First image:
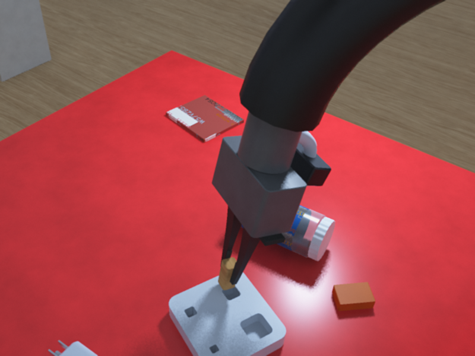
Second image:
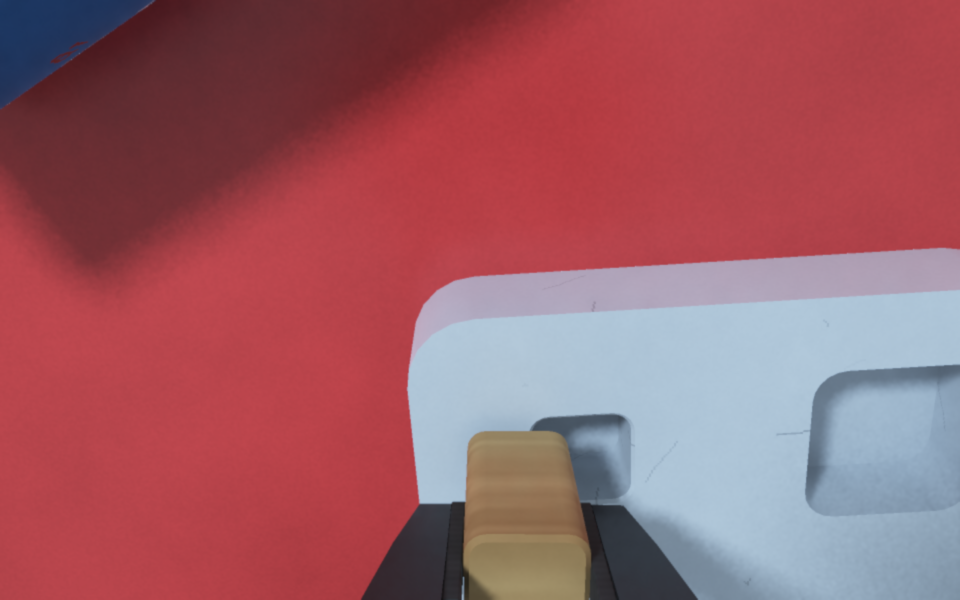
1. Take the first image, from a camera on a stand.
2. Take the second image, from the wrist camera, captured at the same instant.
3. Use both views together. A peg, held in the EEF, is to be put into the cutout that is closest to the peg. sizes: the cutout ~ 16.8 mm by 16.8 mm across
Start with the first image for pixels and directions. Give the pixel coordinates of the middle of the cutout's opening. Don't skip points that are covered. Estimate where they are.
(231, 292)
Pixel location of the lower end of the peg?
(226, 284)
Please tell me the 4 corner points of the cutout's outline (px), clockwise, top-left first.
(221, 290), (233, 284), (241, 294), (228, 300)
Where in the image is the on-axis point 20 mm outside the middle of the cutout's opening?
(231, 281)
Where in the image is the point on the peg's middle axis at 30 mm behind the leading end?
(230, 266)
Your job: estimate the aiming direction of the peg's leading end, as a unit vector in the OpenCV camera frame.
[-0.16, 0.79, 0.59]
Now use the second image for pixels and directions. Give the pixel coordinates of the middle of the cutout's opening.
(582, 460)
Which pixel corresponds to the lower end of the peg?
(517, 475)
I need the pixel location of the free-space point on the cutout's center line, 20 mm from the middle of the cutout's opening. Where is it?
(596, 533)
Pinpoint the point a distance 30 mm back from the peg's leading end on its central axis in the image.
(525, 573)
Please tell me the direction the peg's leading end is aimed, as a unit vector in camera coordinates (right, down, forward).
[0.00, -0.26, 0.97]
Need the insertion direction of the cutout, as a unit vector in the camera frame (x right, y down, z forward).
[0.00, -0.38, 0.92]
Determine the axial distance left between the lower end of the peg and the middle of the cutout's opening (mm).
3.0 mm
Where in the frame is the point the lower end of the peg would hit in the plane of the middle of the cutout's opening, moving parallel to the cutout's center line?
(516, 465)
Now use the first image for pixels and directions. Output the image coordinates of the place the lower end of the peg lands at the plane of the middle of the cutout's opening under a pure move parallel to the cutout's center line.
(226, 285)
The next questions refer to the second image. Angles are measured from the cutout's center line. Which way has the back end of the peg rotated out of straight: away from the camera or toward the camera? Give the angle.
Toward the camera, 8°
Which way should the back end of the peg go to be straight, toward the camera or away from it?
Away from the camera, by 8°.
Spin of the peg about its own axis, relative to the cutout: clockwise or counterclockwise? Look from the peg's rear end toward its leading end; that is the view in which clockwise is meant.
clockwise
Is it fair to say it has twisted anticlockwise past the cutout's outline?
No
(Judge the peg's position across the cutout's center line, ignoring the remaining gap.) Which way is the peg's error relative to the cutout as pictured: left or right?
Left
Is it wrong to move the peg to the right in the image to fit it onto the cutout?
No
